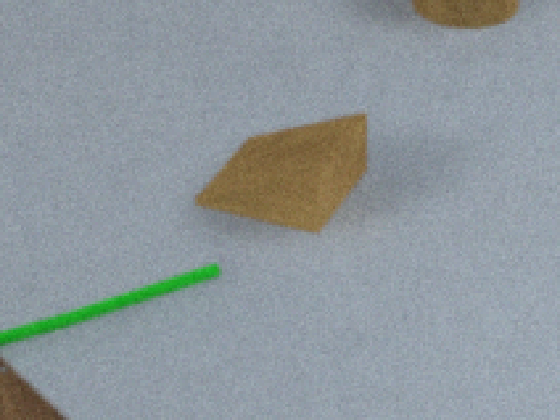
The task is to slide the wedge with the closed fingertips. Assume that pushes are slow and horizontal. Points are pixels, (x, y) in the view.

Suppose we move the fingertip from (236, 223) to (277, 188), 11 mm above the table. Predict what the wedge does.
It slides along with almost no turn.
